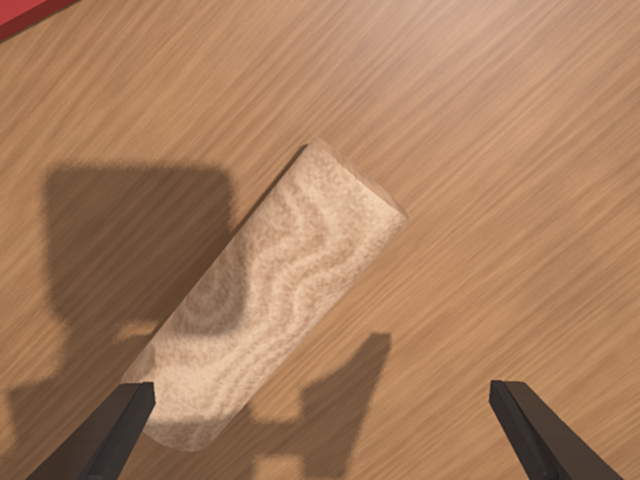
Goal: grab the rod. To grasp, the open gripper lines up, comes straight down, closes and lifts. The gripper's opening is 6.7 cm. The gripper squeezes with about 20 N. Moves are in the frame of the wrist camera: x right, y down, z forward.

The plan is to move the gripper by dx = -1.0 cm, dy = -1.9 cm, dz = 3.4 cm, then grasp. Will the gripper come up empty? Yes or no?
Yes

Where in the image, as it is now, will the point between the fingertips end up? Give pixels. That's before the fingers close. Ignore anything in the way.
(283, 283)

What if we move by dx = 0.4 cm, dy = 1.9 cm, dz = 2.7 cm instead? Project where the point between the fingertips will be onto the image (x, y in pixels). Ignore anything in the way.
(335, 437)

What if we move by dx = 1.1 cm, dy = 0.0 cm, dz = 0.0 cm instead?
(375, 391)

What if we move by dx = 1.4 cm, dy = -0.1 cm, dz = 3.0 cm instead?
(374, 356)

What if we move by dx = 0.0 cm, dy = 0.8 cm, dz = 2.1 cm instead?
(321, 402)

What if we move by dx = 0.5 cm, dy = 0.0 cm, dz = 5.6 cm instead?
(338, 339)

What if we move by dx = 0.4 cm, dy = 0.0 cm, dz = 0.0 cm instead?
(340, 391)

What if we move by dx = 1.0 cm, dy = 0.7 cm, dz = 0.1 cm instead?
(373, 425)

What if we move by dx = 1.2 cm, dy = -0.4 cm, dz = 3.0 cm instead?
(369, 341)
